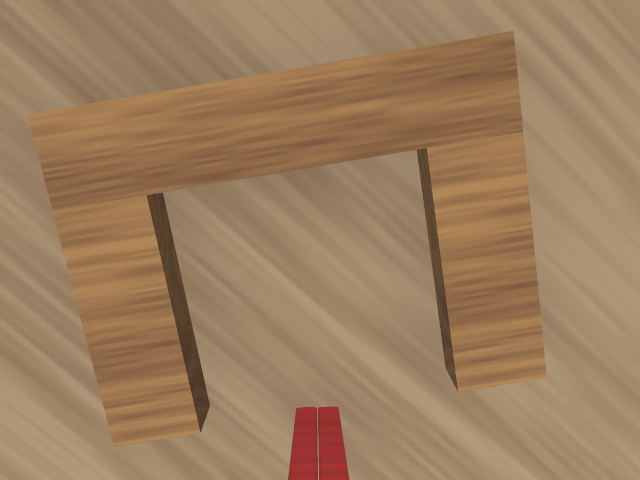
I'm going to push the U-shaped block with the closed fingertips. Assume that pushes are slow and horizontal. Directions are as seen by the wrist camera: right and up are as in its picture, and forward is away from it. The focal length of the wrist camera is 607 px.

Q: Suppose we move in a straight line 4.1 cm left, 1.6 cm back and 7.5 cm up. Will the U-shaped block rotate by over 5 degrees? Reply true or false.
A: true
